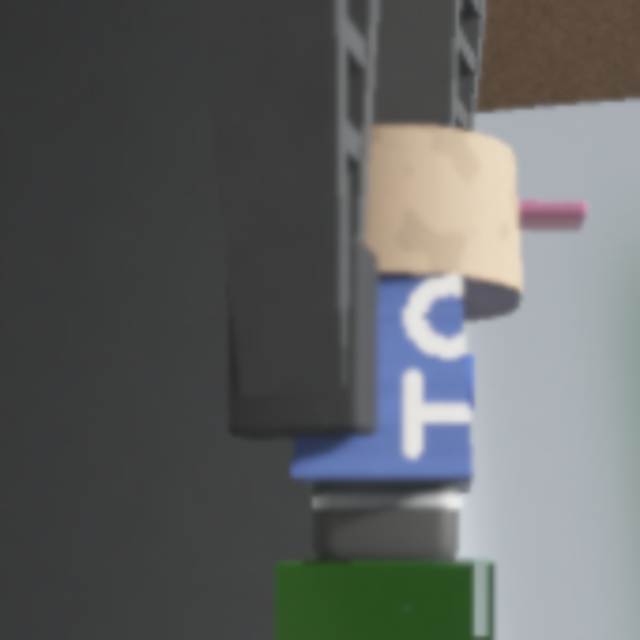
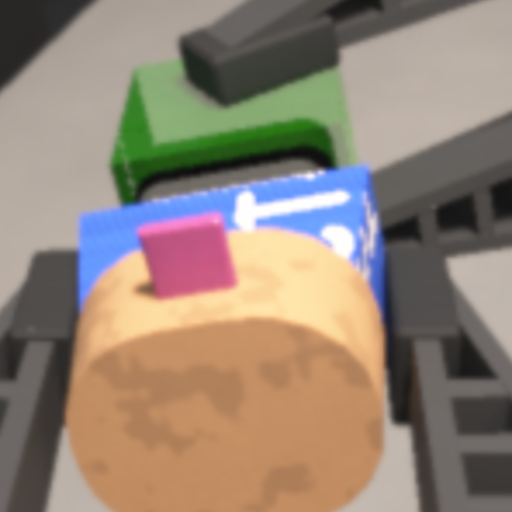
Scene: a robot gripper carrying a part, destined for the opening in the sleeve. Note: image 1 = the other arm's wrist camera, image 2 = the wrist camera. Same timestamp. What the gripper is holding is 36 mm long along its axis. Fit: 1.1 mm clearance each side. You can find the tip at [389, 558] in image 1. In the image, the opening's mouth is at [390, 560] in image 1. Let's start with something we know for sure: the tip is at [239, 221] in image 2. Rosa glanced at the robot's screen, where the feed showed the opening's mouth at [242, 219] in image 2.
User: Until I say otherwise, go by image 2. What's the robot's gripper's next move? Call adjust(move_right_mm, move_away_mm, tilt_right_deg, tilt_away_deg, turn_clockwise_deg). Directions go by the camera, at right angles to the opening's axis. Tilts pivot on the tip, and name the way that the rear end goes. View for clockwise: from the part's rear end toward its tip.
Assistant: adjust(0.3, -0.2, 0, 0, 0)

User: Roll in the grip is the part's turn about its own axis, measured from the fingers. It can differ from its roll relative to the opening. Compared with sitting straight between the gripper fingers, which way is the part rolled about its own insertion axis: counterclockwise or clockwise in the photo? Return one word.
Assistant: counterclockwise
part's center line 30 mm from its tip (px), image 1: [390, 227]
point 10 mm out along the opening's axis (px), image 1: [390, 448]
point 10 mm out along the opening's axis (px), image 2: [239, 268]
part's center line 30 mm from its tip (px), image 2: [227, 393]
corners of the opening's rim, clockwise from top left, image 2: [128, 176], [329, 139], [353, 261], [161, 293]
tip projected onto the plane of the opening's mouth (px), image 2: [239, 220]
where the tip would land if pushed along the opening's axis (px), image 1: [390, 560]

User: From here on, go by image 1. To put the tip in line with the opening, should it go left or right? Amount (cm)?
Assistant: right, 0.01 cm

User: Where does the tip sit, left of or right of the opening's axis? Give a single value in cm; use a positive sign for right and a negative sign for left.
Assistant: -0.01
